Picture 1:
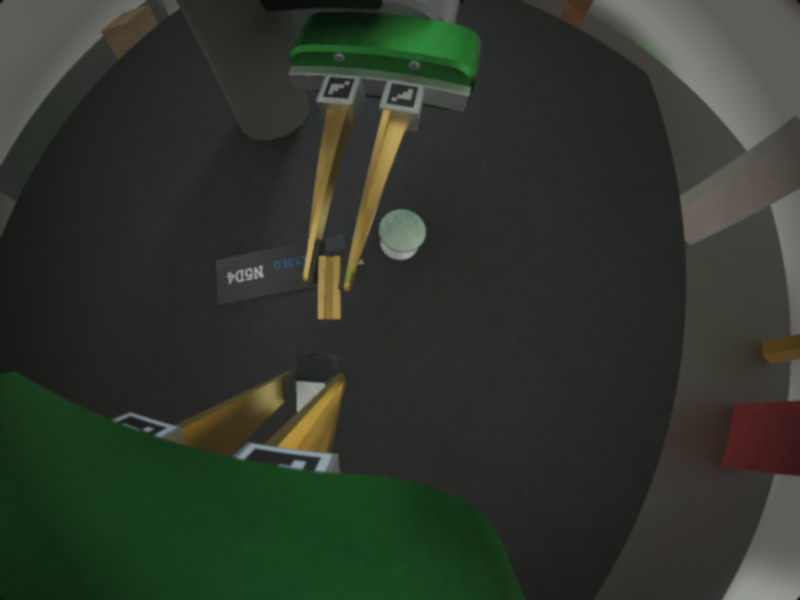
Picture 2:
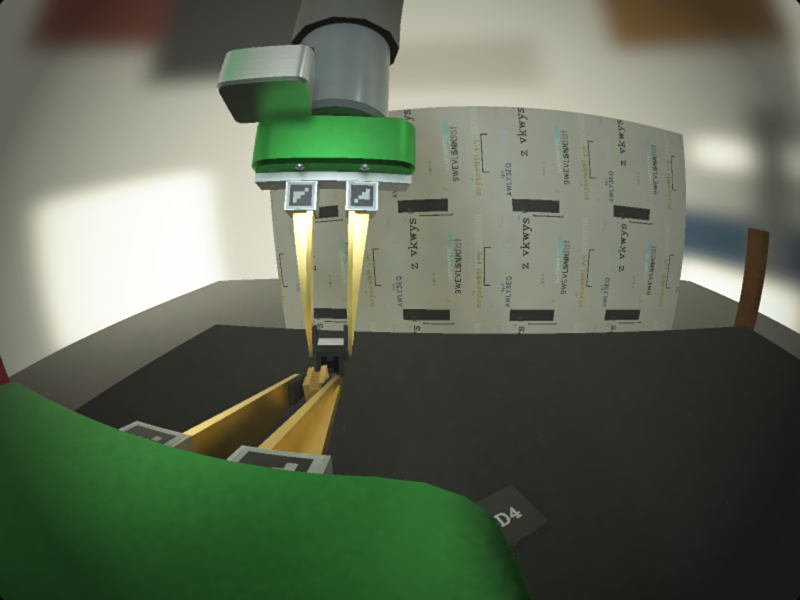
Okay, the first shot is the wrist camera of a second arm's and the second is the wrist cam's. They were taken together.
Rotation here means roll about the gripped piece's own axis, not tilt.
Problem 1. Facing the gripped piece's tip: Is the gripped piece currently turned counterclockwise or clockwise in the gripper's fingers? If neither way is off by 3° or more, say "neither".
clockwise

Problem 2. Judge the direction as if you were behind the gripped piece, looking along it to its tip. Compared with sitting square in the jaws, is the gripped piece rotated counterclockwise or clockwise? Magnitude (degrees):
7° counterclockwise
